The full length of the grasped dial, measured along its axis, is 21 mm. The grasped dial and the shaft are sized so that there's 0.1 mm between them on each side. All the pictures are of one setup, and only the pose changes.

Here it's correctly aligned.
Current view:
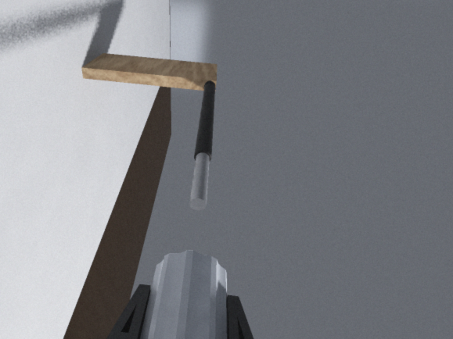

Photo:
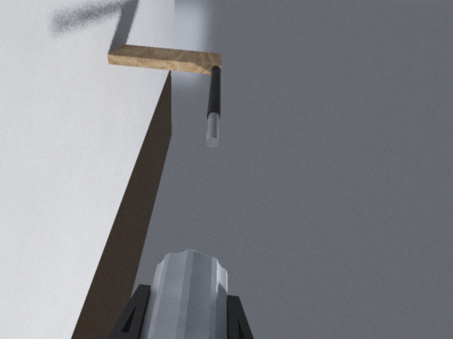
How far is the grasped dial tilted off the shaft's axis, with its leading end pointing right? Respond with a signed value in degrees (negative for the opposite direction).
1

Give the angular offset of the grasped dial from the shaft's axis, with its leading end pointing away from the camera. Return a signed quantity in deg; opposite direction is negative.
2

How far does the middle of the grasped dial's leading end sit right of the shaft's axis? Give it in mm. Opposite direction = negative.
-4.2

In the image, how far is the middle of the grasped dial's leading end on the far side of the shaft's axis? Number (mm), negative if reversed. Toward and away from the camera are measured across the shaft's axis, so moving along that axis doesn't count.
0.5
